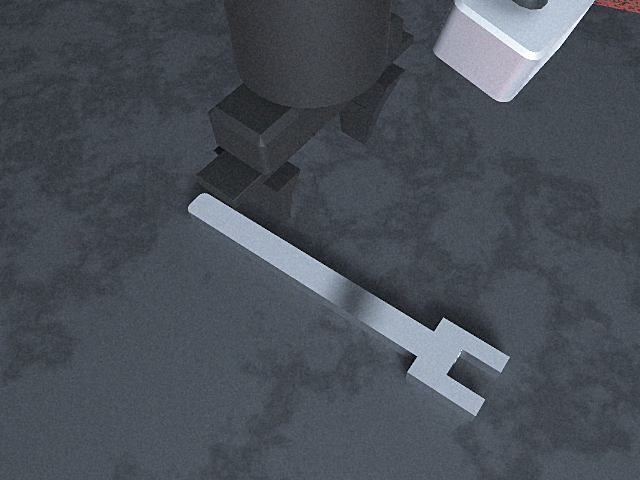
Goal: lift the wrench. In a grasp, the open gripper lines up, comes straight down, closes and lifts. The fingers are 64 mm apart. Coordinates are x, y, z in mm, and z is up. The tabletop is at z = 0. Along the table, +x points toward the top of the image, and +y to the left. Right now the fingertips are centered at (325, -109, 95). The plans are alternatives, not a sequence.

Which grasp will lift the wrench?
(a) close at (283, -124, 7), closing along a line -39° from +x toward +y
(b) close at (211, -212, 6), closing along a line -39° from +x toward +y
(a)

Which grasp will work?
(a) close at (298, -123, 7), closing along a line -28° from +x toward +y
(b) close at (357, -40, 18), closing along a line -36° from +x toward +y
(a)

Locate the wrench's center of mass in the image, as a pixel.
(342, 296)

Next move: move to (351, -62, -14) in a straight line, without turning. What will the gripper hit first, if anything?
The table
